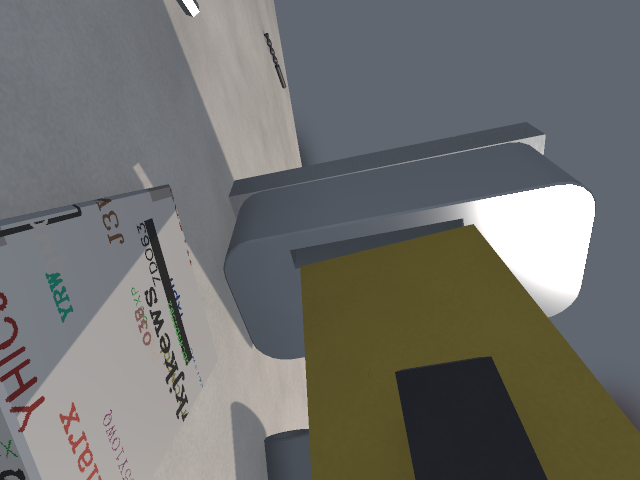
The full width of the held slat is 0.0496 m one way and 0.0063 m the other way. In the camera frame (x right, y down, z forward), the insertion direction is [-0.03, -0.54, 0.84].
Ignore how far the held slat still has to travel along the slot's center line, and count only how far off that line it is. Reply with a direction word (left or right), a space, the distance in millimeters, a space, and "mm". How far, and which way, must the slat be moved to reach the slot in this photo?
left 2 mm
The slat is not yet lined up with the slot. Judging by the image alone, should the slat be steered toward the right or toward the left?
Toward the left
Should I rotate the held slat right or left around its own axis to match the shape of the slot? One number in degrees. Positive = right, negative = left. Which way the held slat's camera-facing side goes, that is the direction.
+2
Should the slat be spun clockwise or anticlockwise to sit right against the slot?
clockwise
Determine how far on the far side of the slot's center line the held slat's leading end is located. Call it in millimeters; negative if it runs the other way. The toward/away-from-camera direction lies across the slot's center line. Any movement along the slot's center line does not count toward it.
+1
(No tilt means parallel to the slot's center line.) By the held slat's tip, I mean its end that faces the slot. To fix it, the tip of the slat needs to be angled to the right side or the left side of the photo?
It needs to be angled to the right side.
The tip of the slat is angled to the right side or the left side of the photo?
It is angled to the left side.
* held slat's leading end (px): (387, 254)
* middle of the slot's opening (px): (376, 245)
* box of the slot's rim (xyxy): [290, 219, 462, 269]
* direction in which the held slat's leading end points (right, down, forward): [-0.07, -0.53, 0.85]
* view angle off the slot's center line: 35°
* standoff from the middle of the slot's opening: 4 mm
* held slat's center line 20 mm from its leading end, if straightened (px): (401, 301)
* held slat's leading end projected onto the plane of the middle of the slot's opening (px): (384, 246)
